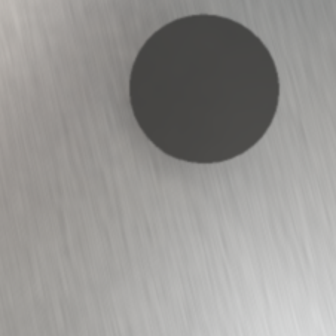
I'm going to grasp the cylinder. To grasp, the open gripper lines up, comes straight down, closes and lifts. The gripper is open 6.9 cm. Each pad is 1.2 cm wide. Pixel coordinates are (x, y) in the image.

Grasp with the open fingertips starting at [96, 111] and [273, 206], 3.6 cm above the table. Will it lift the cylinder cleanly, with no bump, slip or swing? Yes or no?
No
